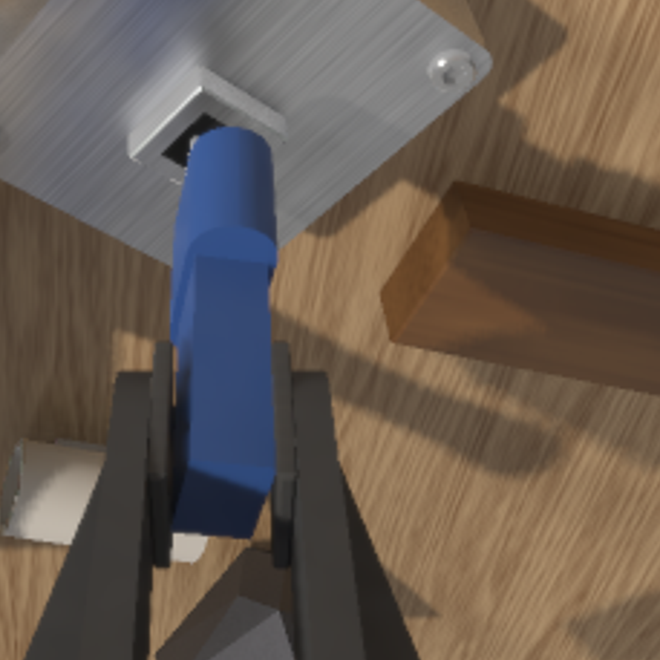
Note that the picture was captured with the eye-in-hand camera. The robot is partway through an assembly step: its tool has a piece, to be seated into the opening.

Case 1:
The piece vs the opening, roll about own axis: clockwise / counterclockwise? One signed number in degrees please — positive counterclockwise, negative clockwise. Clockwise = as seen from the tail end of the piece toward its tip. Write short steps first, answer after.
Across its tip, its midline runs from (189, 161) to (254, 169)
Matched to the opening, that would run from (196, 149) to (247, 181)
So it's rolled about 30° counterclockwise
So: 30
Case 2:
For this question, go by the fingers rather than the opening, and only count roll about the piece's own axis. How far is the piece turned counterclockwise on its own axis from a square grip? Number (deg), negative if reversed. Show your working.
Across its tip, its midline runs from (189, 161) to (254, 169)
Square in the fingers, that would run from (188, 165) to (255, 165)
So it's rolled about 10° clockwise
So: -10
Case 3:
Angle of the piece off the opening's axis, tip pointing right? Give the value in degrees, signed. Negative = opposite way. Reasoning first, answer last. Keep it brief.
Tip at (221, 165)
50 mm back along its center line: (221, 497)
If it were straight, that would be at (251, 493)
The difference has a component of 29.5 px left
At about 9.54 px/mm, that's 29.5 / 9.54 = 3.1 mm
Its tail end leans asin(3.1 / 50) = 4° that way, so its tip points right
So: 4
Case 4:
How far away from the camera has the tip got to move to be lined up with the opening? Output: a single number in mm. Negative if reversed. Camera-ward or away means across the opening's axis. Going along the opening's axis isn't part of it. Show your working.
Tip at (221, 165), opening at (208, 149)
Gap along the axis ≈ 6.7 mm
Pushed straight in, it lands at (219, 134)
Its miss has a component of 14.1 px towards the camera
Scale that way ≈ 5.05 px/mm
Offset = 14.1 / 5.05 = 2.8 mm
So: 2.8
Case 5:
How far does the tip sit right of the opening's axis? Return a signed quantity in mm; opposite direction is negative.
1.7
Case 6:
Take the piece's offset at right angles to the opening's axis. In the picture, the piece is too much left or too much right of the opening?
Too much right
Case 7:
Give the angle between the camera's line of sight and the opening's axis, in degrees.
42 degrees
